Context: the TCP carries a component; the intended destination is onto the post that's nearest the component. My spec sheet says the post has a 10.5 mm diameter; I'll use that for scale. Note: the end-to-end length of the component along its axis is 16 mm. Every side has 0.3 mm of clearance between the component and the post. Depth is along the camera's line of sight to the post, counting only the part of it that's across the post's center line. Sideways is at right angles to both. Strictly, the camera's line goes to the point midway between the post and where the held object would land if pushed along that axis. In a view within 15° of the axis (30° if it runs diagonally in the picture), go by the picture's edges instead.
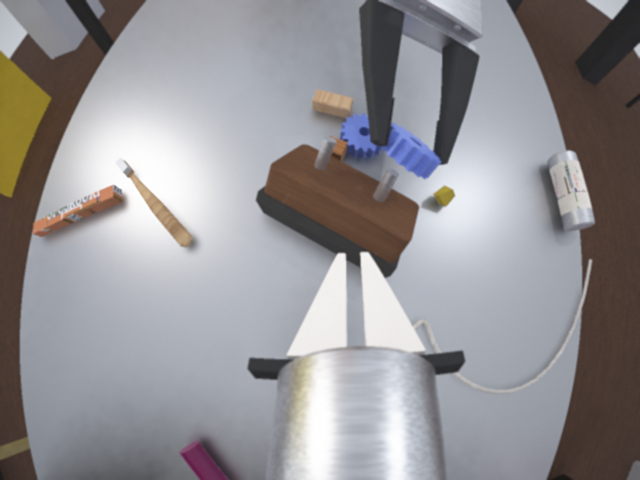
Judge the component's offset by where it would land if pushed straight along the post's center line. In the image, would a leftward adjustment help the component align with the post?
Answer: Yes
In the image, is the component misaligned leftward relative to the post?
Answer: No
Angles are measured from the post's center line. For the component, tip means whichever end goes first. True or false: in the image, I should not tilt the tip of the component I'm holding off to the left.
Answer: True
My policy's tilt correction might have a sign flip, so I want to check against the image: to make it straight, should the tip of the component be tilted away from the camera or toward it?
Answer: The tip should be tilted away from the camera.
